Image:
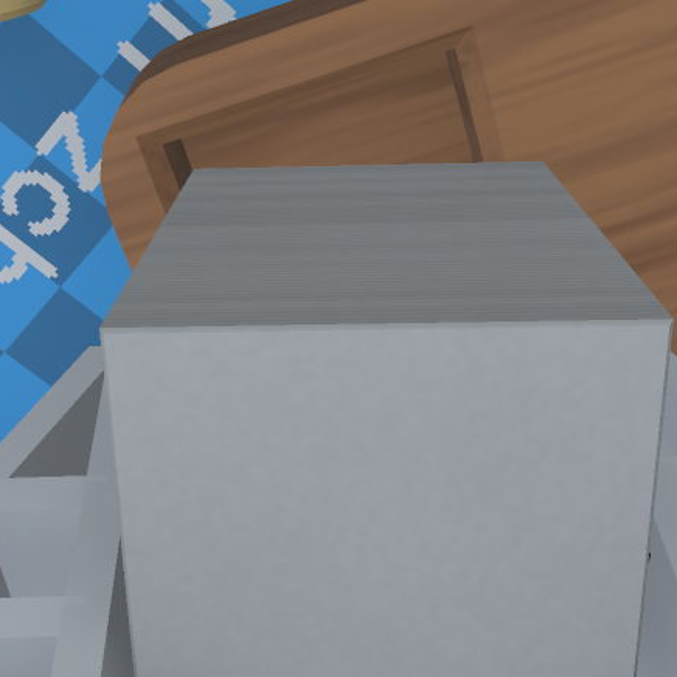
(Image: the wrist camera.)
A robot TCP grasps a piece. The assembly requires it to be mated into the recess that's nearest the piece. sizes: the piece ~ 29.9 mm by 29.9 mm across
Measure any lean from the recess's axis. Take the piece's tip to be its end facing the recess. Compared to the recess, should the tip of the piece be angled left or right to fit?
Left.
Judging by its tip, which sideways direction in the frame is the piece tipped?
Right
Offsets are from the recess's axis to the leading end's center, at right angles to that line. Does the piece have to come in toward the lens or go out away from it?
in
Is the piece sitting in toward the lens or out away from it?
out
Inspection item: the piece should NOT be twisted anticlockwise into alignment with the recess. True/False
False
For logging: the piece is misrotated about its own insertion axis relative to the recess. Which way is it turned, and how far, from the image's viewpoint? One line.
clockwise 16.1 degrees
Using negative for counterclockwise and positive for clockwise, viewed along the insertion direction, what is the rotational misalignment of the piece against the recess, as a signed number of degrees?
+16.1°
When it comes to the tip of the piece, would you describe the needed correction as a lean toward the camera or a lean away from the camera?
Toward
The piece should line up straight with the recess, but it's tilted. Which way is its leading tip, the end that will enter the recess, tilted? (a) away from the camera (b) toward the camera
a
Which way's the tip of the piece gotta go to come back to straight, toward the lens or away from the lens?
Toward
